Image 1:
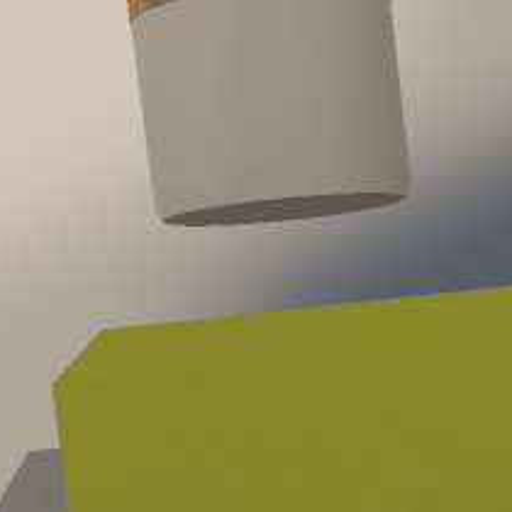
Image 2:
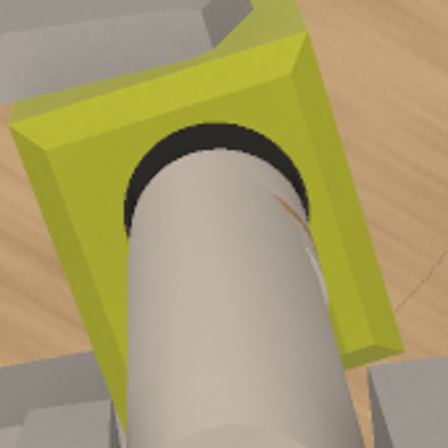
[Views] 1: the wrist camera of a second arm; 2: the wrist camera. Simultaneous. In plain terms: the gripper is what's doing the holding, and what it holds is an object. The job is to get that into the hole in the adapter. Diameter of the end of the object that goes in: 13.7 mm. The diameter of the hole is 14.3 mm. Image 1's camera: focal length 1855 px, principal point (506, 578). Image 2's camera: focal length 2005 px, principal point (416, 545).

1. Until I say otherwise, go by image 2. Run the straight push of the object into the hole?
Yes. It's lined up and straight, so slide it straight in.
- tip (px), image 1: (285, 210)
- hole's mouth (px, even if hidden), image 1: (298, 317)
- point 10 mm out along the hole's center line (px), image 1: (275, 128)
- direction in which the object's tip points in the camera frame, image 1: [0.11, 0.99, 0.11]
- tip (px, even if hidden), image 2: (219, 234)
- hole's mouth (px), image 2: (217, 214)
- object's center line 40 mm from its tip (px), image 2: (245, 420)
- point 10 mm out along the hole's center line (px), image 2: (222, 250)
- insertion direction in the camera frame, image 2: [-0.13, -0.42, 0.90]
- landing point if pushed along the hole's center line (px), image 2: (217, 214)
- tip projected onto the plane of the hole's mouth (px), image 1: (298, 317)
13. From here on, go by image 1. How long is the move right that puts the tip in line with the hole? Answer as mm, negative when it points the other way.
0
